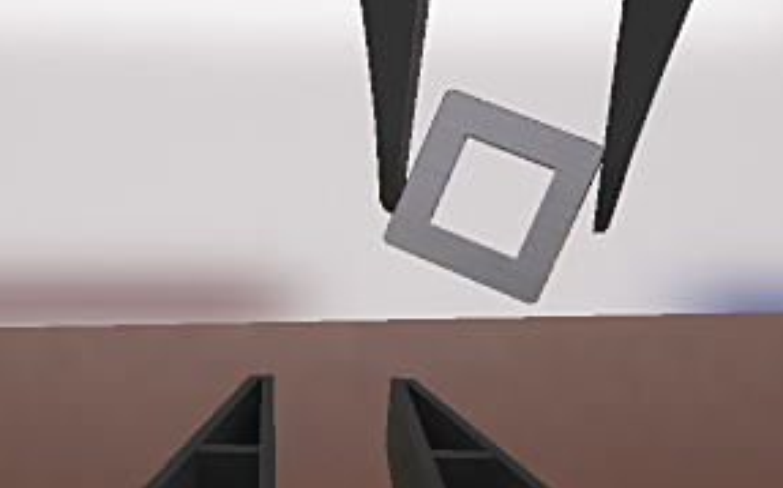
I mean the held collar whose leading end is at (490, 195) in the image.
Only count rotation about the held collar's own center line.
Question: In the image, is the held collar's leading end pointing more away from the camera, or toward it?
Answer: Toward
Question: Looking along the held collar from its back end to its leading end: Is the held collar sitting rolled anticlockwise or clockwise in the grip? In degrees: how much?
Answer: Anticlockwise, 17.0°
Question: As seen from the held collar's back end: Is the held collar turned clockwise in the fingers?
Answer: No
